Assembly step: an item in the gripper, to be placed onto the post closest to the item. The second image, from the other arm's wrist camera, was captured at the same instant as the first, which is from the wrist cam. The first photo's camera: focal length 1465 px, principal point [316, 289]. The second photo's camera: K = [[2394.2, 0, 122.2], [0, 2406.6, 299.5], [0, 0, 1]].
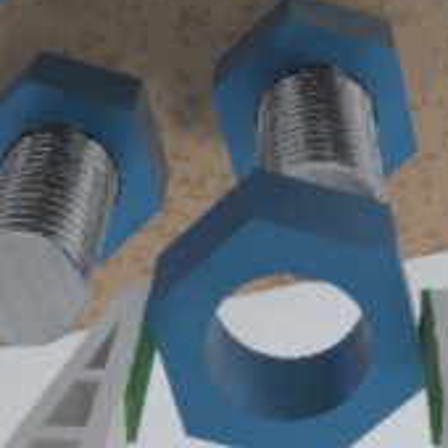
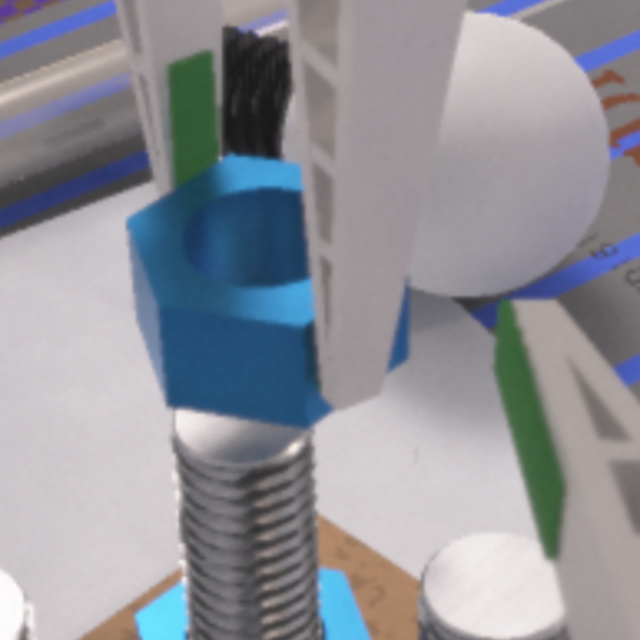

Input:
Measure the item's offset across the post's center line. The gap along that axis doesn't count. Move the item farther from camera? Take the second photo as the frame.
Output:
Yes

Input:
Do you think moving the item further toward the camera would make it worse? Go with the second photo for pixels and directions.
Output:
Yes

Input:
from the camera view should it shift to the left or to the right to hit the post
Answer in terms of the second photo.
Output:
to the left

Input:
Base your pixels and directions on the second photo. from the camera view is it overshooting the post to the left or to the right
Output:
to the right
